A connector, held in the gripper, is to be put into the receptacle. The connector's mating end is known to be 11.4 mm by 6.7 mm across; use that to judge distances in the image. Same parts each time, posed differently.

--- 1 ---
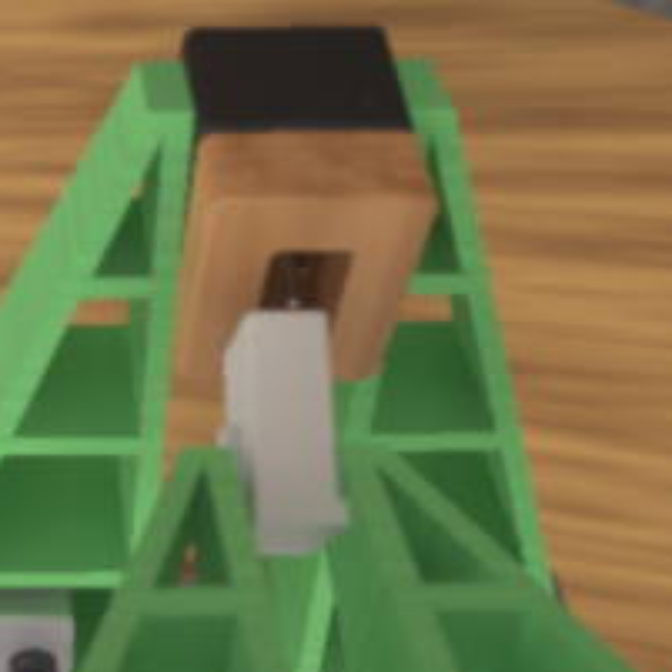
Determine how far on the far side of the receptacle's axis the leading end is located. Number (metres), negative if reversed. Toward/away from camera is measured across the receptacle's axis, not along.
-0.0014
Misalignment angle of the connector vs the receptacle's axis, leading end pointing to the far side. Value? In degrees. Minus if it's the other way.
-21
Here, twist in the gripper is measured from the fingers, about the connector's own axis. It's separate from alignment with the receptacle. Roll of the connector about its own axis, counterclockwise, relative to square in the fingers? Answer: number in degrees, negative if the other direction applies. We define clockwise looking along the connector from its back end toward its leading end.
0
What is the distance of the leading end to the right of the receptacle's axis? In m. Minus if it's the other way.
-0.0028
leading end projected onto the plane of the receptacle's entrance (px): (266, 296)
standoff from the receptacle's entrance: 0.0044 m

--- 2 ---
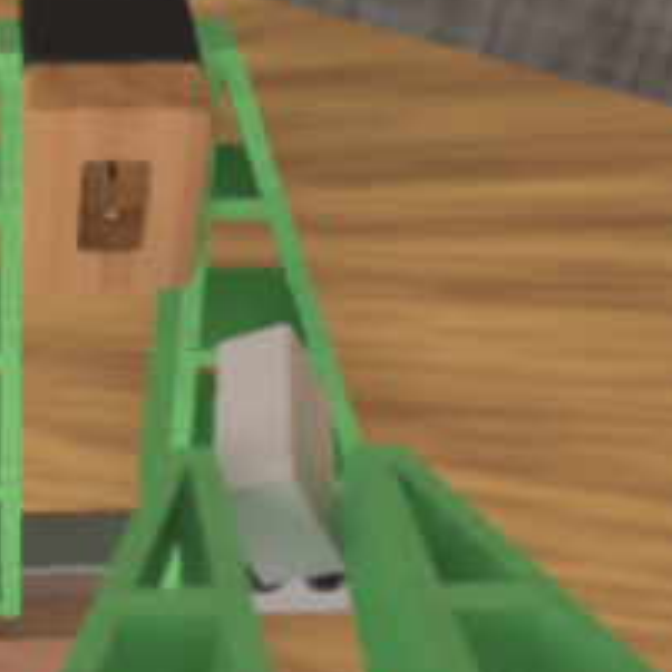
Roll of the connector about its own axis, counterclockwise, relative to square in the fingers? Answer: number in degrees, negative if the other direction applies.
30
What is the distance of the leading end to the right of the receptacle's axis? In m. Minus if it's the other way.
0.0124
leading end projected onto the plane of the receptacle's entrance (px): (233, 186)
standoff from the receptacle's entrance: 0.0270 m

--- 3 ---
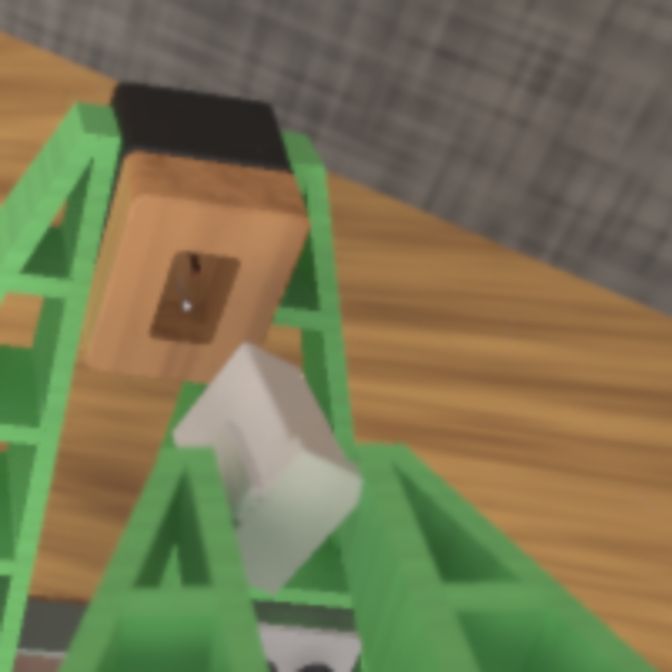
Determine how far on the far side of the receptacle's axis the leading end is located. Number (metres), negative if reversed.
-0.0054
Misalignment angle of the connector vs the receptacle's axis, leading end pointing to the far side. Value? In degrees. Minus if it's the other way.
8
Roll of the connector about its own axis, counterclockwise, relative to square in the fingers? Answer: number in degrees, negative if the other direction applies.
-31
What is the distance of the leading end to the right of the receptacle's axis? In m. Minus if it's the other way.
0.0019
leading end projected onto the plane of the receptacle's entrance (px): (203, 255)
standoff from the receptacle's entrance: 0.0223 m
